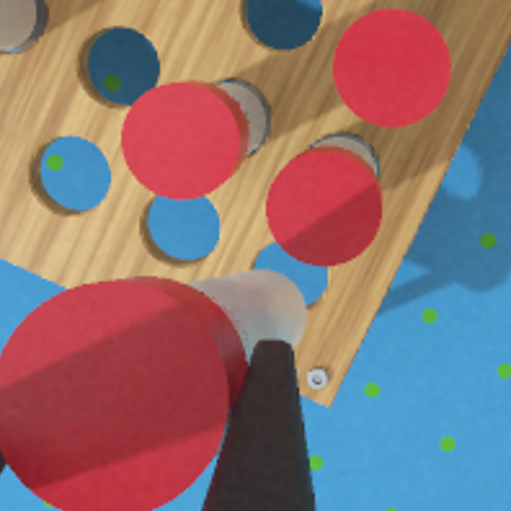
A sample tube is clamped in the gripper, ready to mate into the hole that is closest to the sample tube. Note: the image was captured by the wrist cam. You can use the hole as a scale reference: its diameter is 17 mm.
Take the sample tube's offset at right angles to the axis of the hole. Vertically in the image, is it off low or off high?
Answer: High
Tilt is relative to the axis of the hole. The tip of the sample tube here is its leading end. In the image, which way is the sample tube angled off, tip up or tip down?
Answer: Tip down
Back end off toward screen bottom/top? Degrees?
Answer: Toward screen top, 11°
